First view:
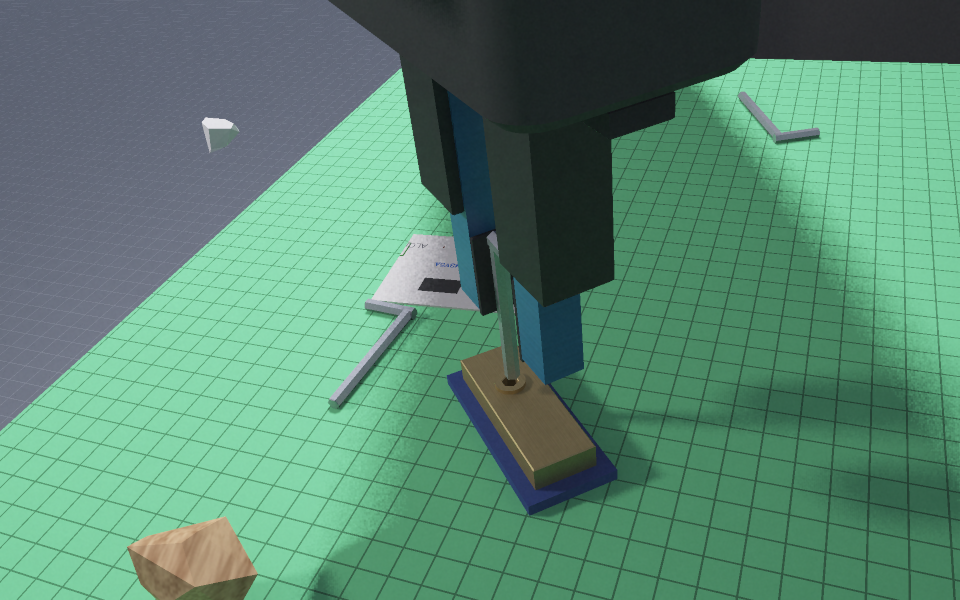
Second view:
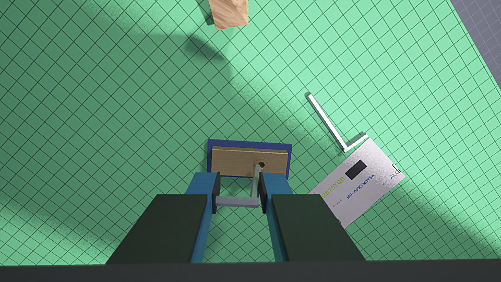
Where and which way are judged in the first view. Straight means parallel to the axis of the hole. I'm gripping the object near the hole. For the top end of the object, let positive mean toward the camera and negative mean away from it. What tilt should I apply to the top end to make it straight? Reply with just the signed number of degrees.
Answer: -7
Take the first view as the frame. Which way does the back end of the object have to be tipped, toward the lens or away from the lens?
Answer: Away from the lens
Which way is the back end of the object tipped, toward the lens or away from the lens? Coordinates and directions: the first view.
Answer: Toward the lens
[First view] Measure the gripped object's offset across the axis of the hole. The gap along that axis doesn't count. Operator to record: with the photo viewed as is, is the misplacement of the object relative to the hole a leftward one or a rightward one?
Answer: Rightward
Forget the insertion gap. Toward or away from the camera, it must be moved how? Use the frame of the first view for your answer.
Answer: Away from the camera
